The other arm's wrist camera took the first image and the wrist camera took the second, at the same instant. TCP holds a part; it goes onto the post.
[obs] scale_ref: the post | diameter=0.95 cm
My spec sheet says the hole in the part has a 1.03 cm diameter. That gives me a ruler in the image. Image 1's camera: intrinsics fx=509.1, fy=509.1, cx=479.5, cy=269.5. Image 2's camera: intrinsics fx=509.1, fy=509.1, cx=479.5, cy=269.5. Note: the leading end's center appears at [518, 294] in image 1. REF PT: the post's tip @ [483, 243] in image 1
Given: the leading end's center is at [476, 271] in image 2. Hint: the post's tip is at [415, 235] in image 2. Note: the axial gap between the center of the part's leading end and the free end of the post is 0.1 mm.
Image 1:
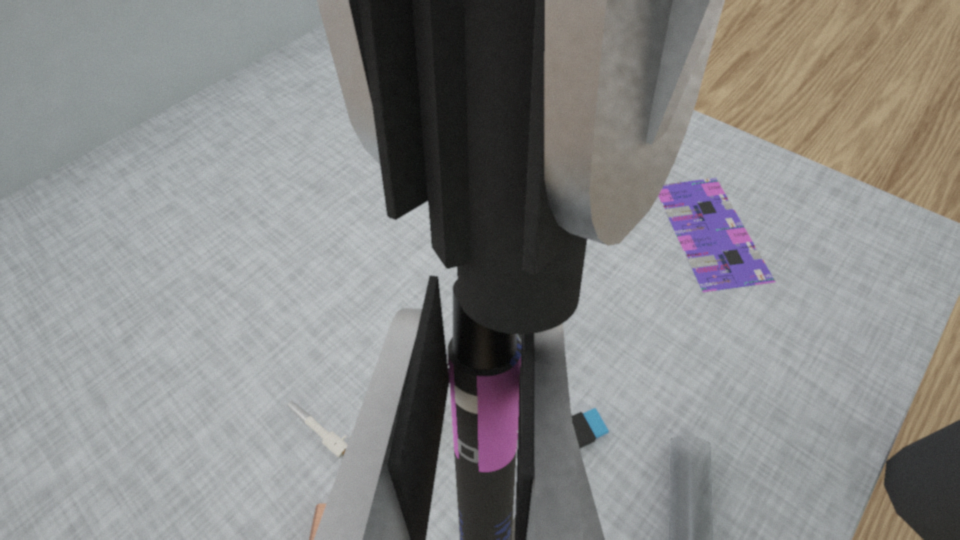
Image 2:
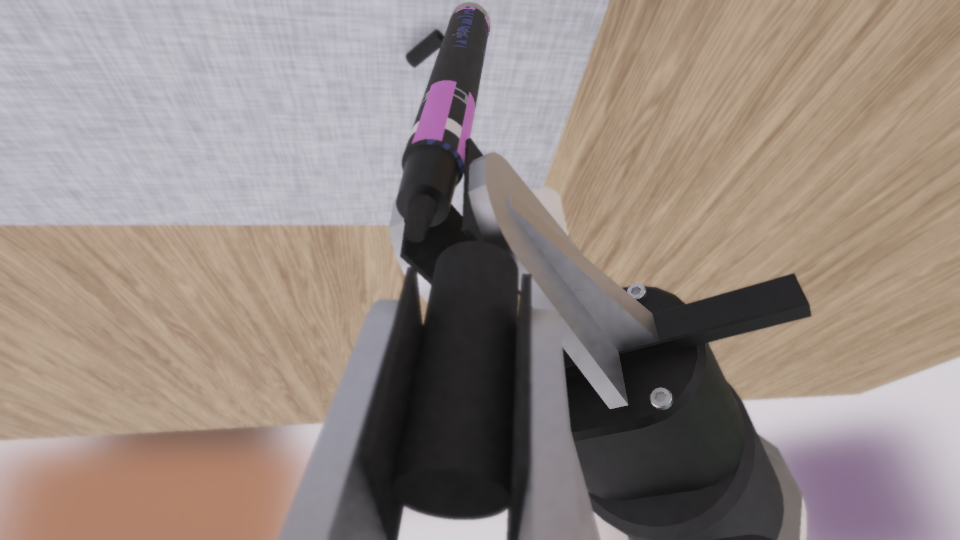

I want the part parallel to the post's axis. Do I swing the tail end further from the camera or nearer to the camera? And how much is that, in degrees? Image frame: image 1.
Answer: 0 degrees
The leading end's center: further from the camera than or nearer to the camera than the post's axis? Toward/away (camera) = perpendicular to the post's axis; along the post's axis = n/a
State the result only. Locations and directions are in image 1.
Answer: nearer
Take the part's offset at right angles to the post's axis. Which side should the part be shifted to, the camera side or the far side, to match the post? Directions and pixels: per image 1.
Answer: The far side, 10.6 mm.
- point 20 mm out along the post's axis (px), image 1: [482, 80]
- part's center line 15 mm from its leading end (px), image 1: [523, 167]
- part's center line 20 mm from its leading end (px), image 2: [464, 379]
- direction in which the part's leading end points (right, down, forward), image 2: [0.08, -0.69, 0.72]
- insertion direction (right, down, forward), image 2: [0.08, -0.69, 0.72]
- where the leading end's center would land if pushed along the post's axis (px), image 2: [476, 270]
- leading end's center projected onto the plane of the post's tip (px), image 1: [518, 296]
